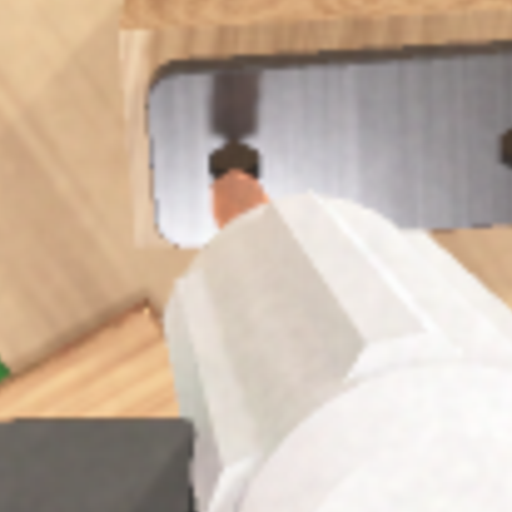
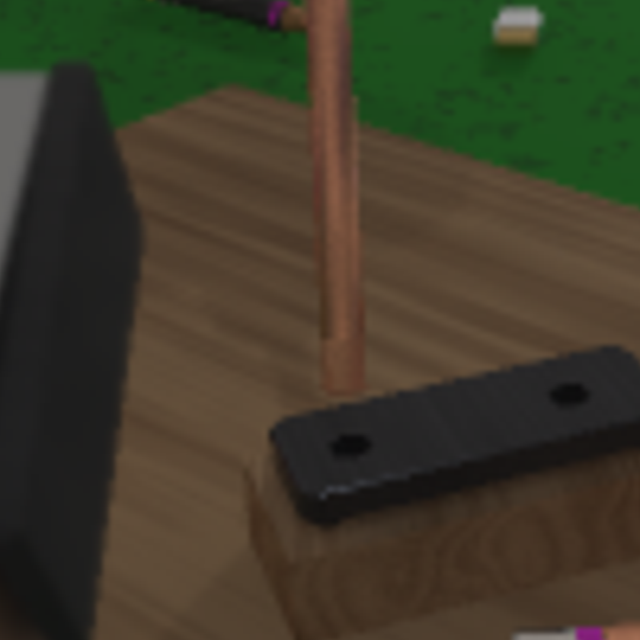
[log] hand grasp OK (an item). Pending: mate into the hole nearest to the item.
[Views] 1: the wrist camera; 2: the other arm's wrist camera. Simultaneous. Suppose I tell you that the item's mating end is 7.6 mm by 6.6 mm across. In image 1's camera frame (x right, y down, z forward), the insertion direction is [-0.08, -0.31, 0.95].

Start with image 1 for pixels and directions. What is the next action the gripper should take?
Swing the item's back end 4° left and 15° away from the camera, pivoting on its tip. Then guide it straight in.
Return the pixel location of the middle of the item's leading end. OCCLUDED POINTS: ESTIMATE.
[234, 196]
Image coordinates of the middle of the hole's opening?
[235, 166]
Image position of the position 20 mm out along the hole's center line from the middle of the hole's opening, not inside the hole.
[236, 224]
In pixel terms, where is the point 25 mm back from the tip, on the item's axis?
[250, 226]
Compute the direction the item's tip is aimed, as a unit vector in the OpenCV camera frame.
[-0.16, -0.05, 0.99]
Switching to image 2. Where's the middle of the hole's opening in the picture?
[350, 445]
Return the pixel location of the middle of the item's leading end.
[345, 392]
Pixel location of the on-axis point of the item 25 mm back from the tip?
[338, 249]
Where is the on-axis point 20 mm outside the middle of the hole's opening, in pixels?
[342, 344]
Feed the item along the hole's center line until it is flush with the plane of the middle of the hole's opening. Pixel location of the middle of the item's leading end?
[349, 446]
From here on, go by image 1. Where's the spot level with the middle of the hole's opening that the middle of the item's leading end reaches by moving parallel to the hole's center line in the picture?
[233, 166]
